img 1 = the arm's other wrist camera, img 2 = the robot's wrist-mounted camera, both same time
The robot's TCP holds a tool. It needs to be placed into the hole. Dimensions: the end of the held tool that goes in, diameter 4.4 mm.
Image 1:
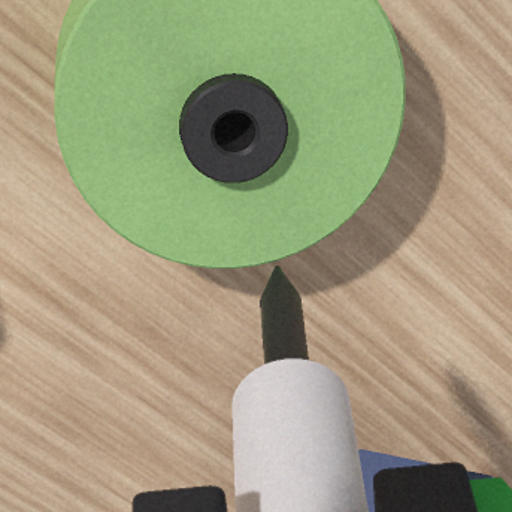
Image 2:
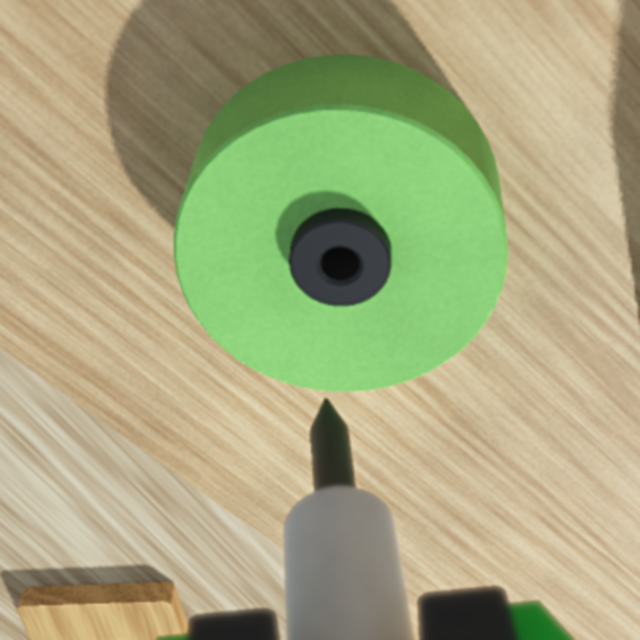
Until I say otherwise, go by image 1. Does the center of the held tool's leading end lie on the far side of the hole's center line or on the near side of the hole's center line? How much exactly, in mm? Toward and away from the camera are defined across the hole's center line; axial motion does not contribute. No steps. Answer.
Far side, 3.3 mm

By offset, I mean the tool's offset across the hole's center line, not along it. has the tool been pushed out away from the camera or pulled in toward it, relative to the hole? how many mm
pushed out away from the camera, 3.3 mm

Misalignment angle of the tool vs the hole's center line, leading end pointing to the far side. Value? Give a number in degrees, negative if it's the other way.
-4

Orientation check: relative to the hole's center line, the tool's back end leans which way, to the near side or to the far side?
Far side

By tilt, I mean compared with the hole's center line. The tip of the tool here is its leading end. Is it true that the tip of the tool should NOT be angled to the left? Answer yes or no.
no
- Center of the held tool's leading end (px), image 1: x=277, y=268
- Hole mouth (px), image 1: x=235, y=133
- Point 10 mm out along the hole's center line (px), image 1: x=245, y=160
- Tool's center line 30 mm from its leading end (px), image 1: x=295, y=455
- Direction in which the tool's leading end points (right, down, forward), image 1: [-0.03, -0.55, 0.83]
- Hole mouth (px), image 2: x=339, y=265
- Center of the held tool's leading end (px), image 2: x=326, y=400
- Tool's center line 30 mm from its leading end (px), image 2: x=343, y=578
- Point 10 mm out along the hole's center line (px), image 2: x=336, y=306
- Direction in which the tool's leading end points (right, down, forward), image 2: [-0.03, -0.55, 0.83]
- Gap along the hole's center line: 33.9 mm
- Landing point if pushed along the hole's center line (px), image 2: x=339, y=244
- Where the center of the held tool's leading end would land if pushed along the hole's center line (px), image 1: x=236, y=158
